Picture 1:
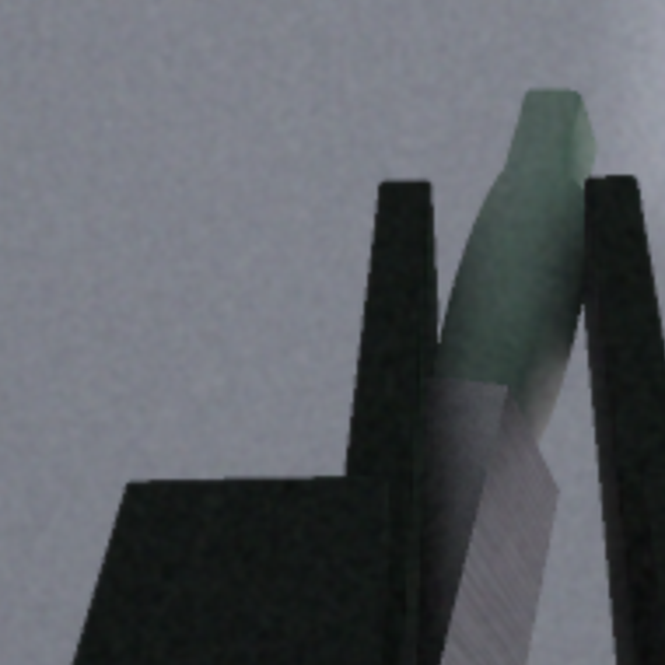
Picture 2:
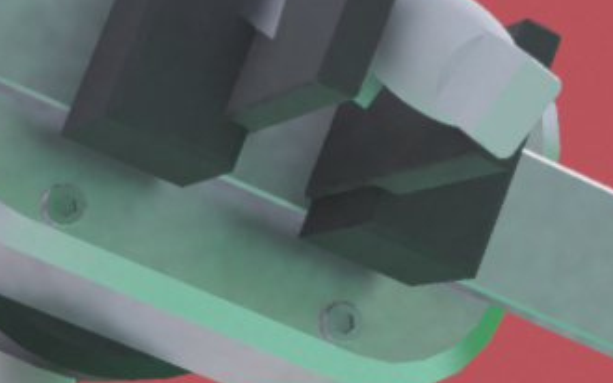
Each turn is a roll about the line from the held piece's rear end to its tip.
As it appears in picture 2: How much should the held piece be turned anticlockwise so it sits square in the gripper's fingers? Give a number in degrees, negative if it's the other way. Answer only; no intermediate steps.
13
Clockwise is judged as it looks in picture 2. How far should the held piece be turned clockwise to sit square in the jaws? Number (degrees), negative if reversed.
-13
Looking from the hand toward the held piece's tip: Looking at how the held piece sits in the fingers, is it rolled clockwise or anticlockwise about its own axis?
Anticlockwise
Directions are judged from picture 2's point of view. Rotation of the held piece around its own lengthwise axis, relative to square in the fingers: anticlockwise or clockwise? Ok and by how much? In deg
Clockwise, 13 degrees
